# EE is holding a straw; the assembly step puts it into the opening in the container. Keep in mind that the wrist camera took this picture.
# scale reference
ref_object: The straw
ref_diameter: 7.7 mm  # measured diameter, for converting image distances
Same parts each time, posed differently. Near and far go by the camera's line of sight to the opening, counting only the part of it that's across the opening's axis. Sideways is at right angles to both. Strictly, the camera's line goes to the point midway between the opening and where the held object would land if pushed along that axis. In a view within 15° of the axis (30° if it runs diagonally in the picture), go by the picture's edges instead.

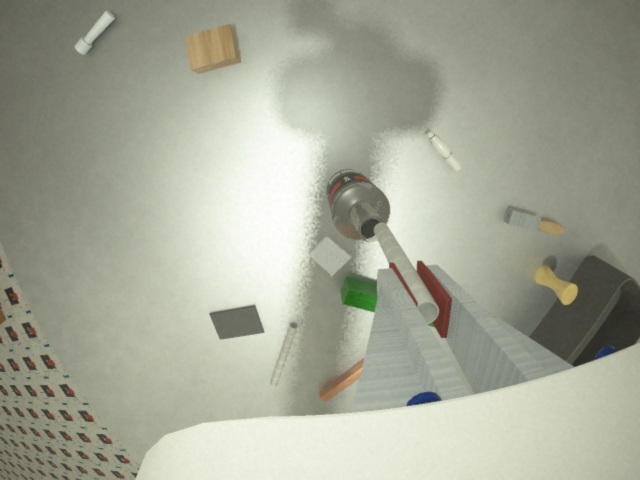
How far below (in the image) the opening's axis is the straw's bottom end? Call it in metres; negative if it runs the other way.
-0.0003
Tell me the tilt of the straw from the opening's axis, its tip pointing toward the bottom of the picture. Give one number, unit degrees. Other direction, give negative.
0
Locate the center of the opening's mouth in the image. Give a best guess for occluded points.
(371, 229)

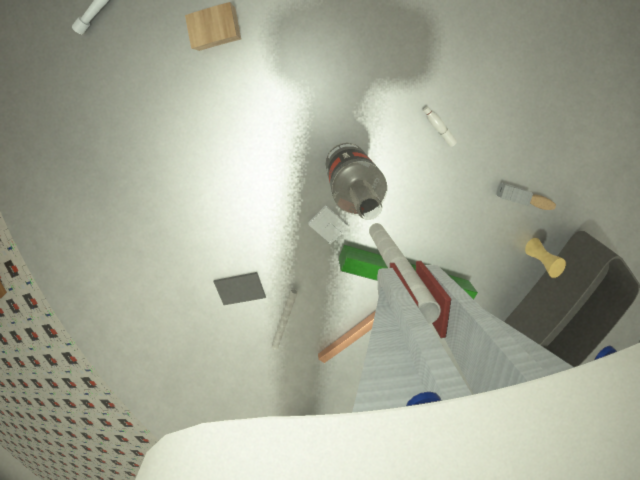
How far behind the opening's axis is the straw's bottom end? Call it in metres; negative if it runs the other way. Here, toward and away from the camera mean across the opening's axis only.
0.0044
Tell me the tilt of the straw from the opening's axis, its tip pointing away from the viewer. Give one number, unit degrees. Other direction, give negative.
7
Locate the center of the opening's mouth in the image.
(369, 208)
